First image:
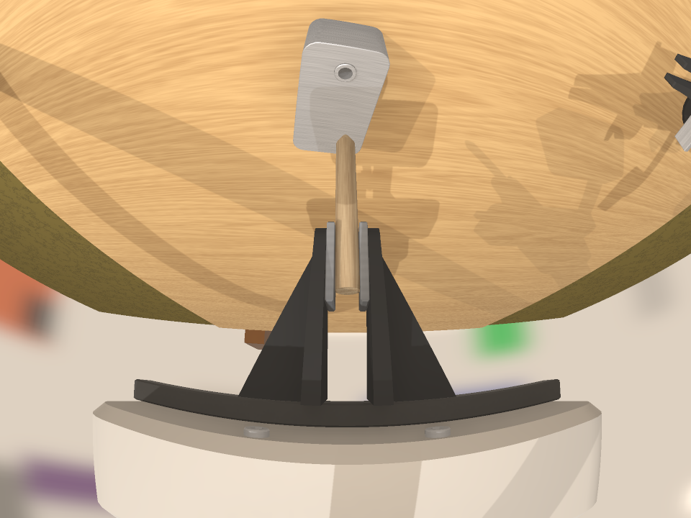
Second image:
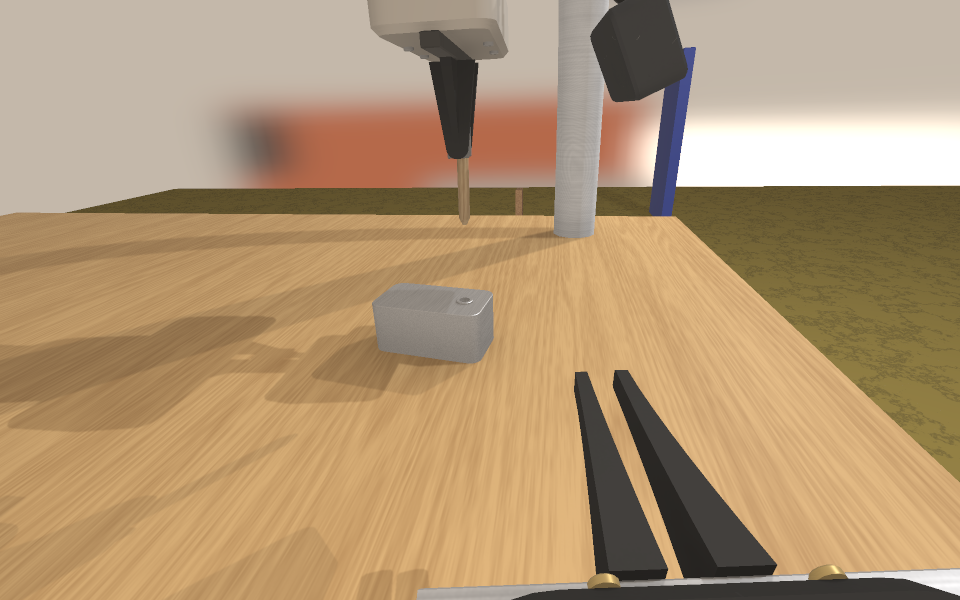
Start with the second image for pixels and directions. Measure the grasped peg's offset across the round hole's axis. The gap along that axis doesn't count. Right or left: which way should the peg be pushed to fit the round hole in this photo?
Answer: It should be pushed to the left.

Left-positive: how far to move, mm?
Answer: 2.2 mm

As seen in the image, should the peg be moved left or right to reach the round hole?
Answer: Left
